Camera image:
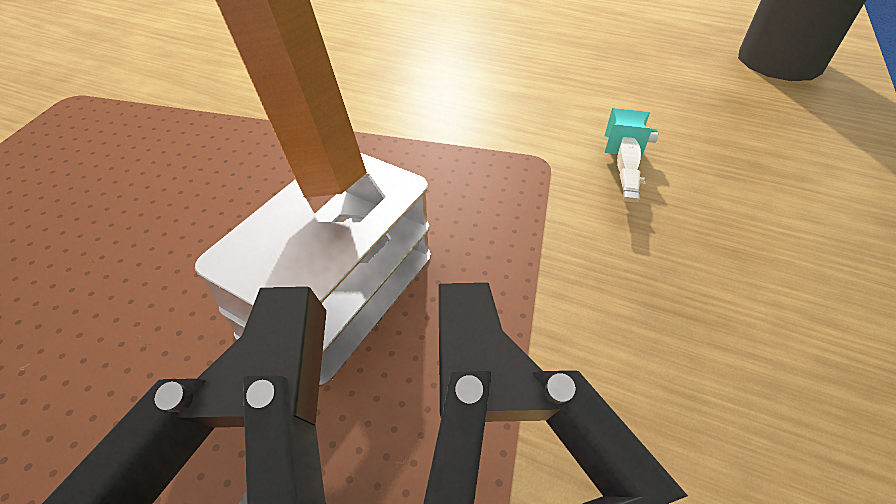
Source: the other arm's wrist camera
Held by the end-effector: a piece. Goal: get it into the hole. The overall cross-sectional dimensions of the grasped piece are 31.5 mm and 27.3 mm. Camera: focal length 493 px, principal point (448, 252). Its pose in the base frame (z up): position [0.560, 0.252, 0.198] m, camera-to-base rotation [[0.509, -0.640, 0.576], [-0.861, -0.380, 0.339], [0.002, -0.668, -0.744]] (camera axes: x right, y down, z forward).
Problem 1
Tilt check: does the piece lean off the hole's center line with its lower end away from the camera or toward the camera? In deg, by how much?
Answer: Toward, 9 degrees

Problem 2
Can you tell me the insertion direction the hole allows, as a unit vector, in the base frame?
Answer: [0.00, 0.00, -1.00]

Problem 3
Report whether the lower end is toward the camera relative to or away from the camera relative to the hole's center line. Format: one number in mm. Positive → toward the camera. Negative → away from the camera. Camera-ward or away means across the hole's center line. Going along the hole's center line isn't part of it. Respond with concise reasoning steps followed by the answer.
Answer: Lower end at (331, 176), hole at (344, 196)
Gap along the axis ≈ 14.6 mm
Pushed straight in, it lands at (336, 202)
Its miss has a component of 4.5 px toward the camera
Scale that way ≈ 1.49 px/mm
Offset = 4.5 / 1.49 = 3.0 mm
=> 3.0

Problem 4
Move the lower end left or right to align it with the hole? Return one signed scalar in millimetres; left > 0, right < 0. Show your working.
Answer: Lower end at (331, 176), hole at (344, 196)
Gap along the axis ≈ 14.6 mm
Pushed straight in, it lands at (336, 202)
Its miss has a component of 8.6 px left
Scale that way ≈ 2.29 px/mm
Offset = 8.6 / 2.29 = 3.8 mm
=> -3.8

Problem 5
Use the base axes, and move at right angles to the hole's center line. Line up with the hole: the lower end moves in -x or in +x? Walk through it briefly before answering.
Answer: Move right ≈ 3.7 mm, along [0.73, -0.69, 0.00]
Move away from the camera ≈ 3.0 mm, along [0.69, 0.73, 0.00]
x: 3.7 × 0.73 + 3.0 × 0.69 = 4.8 mm
=> +x

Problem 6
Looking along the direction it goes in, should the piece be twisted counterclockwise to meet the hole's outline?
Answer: Yes.

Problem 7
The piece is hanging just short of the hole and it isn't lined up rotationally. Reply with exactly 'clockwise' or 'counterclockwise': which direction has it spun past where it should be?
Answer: clockwise

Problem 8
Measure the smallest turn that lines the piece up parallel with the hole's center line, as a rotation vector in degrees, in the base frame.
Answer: [12, 0, 0]

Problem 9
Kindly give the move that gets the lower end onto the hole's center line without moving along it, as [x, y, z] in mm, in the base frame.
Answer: [4.8, -0.4, 0.0]

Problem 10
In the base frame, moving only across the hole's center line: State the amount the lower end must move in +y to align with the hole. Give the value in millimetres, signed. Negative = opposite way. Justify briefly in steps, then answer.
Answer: Move right ≈ 3.7 mm, along [0.73, -0.69, 0.00]
Move away from the camera ≈ 3.0 mm, along [0.69, 0.73, 0.00]
y: 3.7 × -0.69 + 3.0 × 0.73 = -0.4 mm
=> -0.4
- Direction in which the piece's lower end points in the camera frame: [0.17, 0.74, 0.65]
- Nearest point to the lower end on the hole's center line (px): (339, 171)
